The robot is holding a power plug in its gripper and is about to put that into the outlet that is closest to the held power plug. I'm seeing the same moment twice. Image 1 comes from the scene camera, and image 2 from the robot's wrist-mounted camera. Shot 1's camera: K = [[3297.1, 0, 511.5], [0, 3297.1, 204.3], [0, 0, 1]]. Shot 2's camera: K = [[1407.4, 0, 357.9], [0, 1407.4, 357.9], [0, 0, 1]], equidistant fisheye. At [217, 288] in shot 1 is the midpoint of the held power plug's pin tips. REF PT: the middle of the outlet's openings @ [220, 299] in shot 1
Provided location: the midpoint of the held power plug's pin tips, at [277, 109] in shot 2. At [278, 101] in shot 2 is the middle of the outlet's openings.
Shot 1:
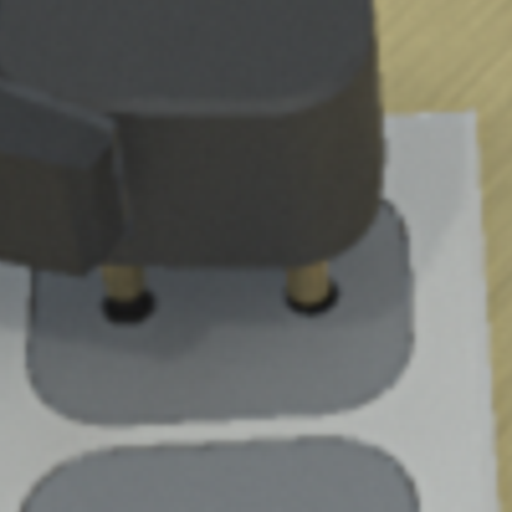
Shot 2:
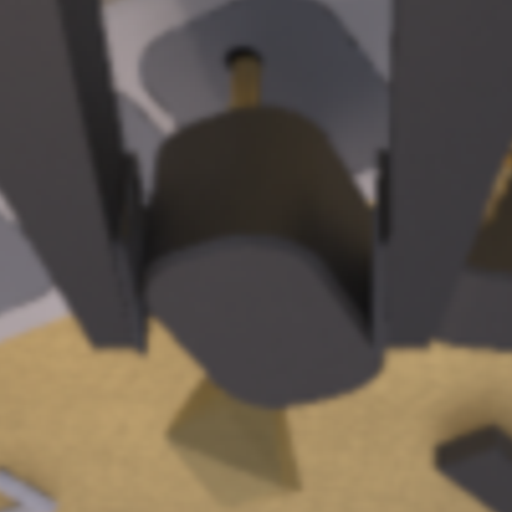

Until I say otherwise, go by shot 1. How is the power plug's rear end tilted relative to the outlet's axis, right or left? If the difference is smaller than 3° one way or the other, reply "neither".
neither
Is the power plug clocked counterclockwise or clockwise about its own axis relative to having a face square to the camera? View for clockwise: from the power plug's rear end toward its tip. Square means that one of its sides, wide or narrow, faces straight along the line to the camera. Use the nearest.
clockwise
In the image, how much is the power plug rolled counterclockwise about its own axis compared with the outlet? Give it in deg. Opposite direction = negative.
-5
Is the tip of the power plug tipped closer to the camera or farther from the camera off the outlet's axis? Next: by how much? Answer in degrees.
0°
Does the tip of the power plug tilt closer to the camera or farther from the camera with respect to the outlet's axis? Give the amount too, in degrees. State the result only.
0°
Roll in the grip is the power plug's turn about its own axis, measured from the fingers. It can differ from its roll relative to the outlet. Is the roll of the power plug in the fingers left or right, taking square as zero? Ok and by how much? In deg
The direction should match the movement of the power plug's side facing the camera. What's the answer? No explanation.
right, 24°
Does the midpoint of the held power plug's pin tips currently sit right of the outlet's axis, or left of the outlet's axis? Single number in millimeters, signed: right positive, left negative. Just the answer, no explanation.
0
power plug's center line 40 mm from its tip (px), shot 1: [178, 17]
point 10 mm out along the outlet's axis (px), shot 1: [211, 236]
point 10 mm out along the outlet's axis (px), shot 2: [275, 150]
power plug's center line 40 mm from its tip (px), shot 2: [265, 328]
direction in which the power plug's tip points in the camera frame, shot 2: [0.00, -0.82, 0.57]
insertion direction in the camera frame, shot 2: [0.00, -0.82, 0.57]
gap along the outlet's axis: 2 mm
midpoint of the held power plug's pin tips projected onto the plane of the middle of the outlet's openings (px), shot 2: [277, 100]
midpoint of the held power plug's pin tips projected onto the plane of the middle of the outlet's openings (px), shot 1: [218, 299]
